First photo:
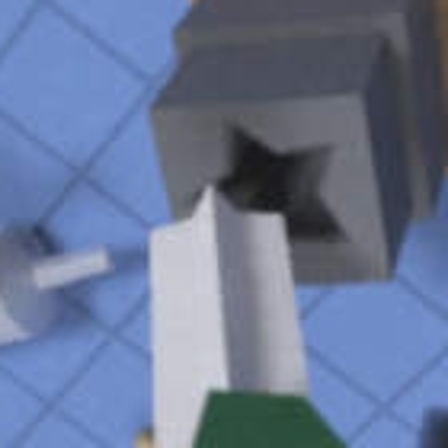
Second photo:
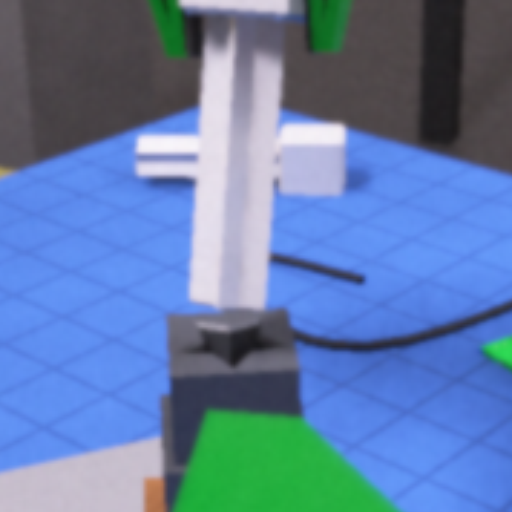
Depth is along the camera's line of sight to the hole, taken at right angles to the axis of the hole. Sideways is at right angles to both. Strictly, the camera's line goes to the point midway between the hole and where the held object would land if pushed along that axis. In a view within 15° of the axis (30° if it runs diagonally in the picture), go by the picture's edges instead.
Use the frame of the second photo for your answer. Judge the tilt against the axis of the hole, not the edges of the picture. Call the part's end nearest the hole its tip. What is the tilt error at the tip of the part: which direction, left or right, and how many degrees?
Left, 6°
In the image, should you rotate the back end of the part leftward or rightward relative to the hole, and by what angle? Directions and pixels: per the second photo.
Leftward, 6°
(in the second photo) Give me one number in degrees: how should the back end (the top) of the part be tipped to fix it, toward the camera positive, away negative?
+16°
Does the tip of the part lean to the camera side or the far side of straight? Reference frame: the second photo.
It leans to the camera side, by 16°.
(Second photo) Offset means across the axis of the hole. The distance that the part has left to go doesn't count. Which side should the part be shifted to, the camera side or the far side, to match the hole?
The far side, 4 mm.
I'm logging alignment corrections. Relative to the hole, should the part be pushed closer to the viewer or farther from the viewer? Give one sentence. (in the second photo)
It should be pushed farther from the viewer.
